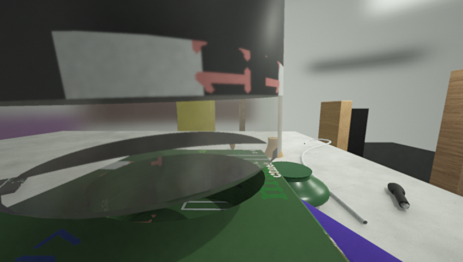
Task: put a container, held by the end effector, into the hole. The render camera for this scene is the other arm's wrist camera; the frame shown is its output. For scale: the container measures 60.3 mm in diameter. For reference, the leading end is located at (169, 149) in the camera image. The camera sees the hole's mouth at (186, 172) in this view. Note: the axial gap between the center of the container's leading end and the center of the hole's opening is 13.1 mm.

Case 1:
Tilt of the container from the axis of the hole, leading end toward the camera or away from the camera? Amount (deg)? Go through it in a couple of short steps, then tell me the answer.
Leading end at (169, 149)
30 mm back along its center line: (156, 32)
If it were straight, that would be at (164, 35)
The difference has a component of 2.7 px toward the camera
At about 1.79 px/mm, that's 2.7 / 1.79 = 1.5 mm
Its rear end leans asin(1.5 / 30) = 3° that way, so its leading end points away from the camera
Final answer: Away, 3°

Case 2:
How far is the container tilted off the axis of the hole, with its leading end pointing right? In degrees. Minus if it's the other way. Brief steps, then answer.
Leading end at (169, 149)
30 mm back along its center line: (156, 32)
If it were straight, that would be at (164, 35)
The difference has a component of 7.8 px left
At about 4.32 px/mm, that's 7.8 / 4.32 = 1.8 mm
Its rear end leans asin(1.8 / 30) = 3° that way, so its leading end points right
Final answer: 3

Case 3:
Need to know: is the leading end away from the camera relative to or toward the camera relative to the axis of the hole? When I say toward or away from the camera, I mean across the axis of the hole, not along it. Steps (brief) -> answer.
Leading end at (169, 149), hole at (186, 172)
Gap along the axis ≈ 13.1 mm
Pushed straight in, it lands at (171, 194)
Its miss has a component of 19.8 px toward the camera
Scale that way ≈ 1.14 px/mm
Offset = 19.8 / 1.14 = 17.4 mm
Final answer: Toward

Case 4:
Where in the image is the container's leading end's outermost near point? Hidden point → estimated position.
(159, 208)

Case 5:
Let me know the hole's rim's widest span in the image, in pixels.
182 px

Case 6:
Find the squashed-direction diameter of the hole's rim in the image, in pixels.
65 px

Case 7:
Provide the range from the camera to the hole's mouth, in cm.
7.1 cm

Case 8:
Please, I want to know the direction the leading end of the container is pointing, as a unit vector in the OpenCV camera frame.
[0.04, 0.98, 0.18]
